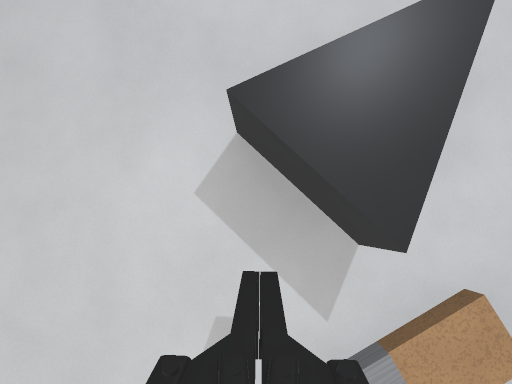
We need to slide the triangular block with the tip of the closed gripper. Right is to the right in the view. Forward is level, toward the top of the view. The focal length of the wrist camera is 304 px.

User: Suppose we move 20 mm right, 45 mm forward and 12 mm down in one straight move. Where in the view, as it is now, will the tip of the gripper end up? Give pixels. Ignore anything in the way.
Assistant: (307, 166)

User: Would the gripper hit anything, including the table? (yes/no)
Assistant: yes

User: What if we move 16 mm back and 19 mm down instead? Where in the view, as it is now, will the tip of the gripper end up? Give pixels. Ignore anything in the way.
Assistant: (259, 318)

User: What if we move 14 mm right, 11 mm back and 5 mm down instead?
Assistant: (299, 315)

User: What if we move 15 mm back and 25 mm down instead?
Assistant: (259, 311)

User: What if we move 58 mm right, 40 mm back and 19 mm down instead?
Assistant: (405, 383)
